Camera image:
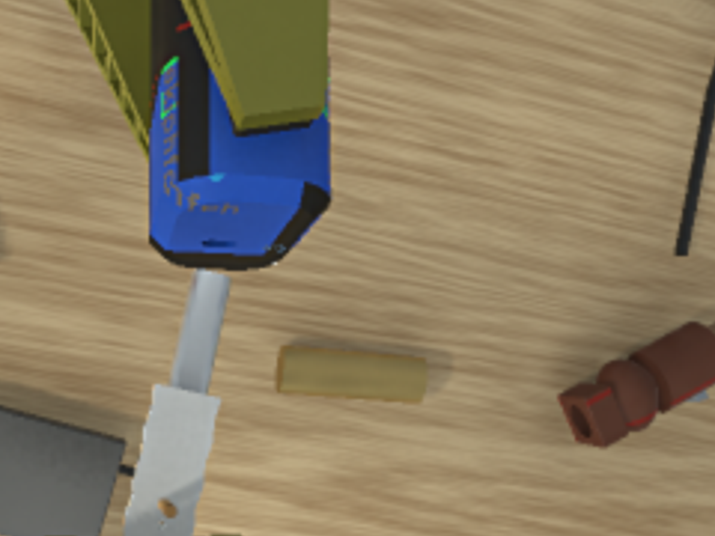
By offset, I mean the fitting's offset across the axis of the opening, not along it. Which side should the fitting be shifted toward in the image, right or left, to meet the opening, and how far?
Right, 0.8 mm
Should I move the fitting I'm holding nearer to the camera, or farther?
I should move it farther.
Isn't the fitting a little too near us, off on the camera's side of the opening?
Yes
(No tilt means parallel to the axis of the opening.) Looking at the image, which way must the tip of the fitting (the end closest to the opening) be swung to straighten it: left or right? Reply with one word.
left
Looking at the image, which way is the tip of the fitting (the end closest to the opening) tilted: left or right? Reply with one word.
right
